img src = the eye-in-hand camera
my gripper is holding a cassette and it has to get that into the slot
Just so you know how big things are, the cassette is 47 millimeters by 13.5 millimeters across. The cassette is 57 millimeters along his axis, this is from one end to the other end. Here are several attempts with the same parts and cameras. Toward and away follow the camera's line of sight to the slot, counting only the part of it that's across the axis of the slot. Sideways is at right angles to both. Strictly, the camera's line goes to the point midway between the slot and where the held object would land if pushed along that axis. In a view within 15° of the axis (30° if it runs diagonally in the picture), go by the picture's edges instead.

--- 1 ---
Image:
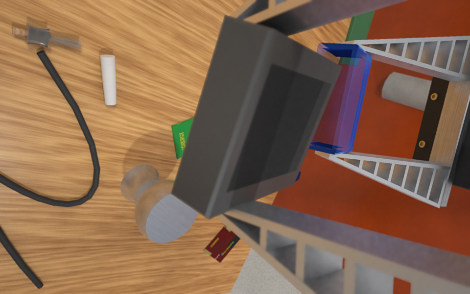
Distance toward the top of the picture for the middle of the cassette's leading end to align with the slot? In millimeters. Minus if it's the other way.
+12.0
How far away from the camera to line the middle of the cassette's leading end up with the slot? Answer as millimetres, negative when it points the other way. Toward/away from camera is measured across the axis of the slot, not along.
+8.2
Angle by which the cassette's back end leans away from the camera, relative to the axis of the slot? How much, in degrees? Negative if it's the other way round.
-2
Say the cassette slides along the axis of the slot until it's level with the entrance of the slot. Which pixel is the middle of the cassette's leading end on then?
(337, 125)
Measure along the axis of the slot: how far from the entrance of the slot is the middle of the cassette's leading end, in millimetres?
45.0 mm

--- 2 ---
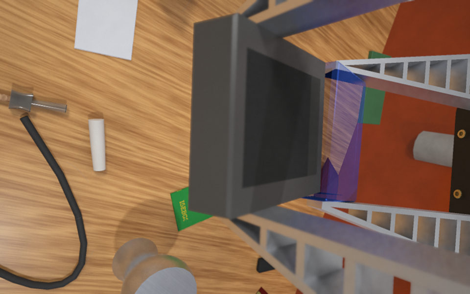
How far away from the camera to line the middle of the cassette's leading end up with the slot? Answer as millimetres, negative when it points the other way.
+2.3
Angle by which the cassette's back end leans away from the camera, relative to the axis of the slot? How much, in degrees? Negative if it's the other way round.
-8
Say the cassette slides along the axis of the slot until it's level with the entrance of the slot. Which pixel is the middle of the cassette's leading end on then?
(314, 130)
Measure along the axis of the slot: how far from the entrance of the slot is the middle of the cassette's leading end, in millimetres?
6.3 mm

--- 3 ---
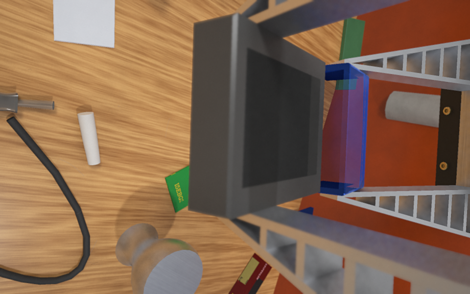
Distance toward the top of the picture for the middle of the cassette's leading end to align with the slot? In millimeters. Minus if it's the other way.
0.0
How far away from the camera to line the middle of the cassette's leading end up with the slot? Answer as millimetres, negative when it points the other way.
0.0
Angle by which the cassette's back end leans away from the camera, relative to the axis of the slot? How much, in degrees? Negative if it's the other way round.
0
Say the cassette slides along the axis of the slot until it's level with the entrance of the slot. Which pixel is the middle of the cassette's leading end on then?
(323, 129)
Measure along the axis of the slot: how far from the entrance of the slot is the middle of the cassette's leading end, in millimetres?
17.6 mm

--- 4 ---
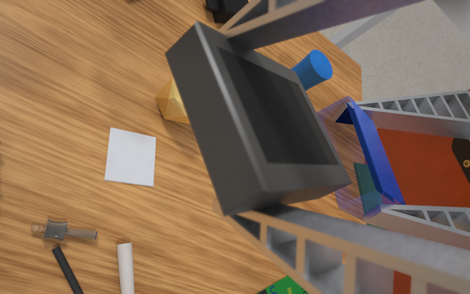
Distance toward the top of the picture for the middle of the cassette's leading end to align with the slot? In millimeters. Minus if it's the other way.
+4.2
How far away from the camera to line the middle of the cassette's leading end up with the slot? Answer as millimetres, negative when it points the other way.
+8.8
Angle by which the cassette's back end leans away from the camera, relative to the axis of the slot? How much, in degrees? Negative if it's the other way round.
-18
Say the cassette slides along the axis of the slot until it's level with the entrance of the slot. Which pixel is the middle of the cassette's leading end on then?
(351, 166)
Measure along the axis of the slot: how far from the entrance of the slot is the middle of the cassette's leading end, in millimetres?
37.1 mm

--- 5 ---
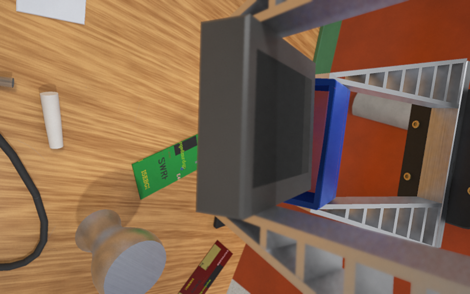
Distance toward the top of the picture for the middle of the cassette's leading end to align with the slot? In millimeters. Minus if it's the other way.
-6.3
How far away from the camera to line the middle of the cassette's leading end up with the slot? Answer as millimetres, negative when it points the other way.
+0.9
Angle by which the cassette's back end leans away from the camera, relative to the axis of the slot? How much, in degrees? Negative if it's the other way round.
-1
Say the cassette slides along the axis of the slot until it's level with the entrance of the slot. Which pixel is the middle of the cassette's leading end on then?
(306, 127)
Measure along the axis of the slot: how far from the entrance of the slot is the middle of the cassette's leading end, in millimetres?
12.0 mm

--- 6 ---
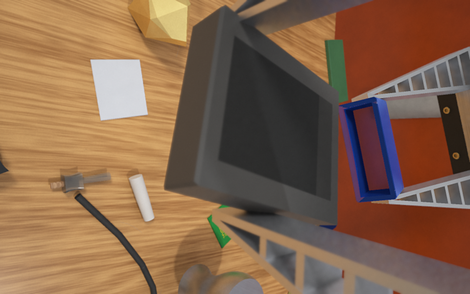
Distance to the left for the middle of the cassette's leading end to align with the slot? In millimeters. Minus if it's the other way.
+0.2
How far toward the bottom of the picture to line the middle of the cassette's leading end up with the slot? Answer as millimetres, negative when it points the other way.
+2.6
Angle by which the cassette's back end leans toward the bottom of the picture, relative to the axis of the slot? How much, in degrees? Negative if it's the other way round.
-20
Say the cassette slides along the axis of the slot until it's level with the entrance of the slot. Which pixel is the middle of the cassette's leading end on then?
(366, 145)
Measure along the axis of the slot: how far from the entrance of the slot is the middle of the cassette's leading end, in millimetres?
Can't tell exactly when looking along the axis: roughly 56 to 76 mm. A side view would help.

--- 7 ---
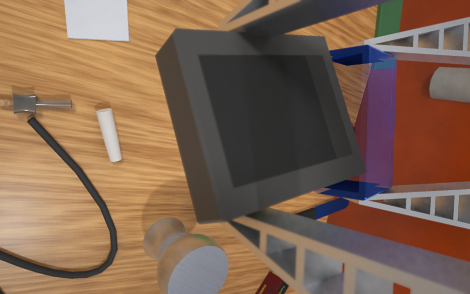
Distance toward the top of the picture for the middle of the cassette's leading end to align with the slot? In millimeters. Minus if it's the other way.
-5.1
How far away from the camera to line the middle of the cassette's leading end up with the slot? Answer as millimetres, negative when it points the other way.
0.0
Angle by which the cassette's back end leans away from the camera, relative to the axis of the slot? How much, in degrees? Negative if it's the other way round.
+12
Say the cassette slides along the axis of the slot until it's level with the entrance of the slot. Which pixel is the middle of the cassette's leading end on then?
(340, 109)
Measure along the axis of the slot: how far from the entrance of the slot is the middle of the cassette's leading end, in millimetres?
7.6 mm

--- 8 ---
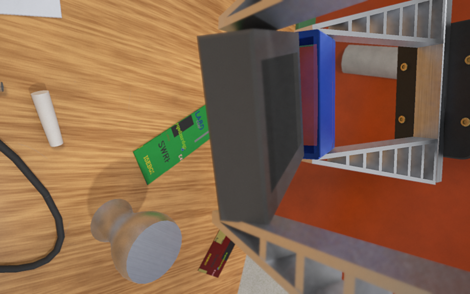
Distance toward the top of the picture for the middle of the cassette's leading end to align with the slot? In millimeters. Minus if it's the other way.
0.0
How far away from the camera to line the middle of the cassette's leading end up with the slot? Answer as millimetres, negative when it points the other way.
+0.2
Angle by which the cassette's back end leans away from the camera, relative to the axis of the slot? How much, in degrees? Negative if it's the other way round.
-7
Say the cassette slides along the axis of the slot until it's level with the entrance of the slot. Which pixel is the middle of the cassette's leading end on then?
(296, 97)
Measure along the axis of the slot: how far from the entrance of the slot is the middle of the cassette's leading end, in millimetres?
15.1 mm
